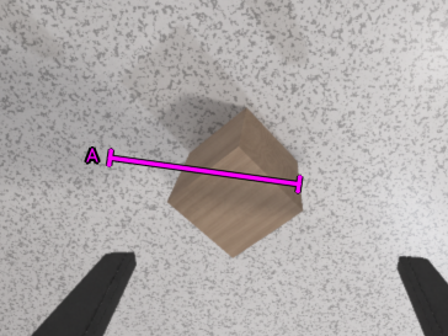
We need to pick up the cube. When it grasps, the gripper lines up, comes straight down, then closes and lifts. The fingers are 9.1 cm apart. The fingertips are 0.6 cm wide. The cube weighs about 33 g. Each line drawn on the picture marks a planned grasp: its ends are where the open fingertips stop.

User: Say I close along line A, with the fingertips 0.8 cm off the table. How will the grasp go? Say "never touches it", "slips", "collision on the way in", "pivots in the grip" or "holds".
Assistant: slips
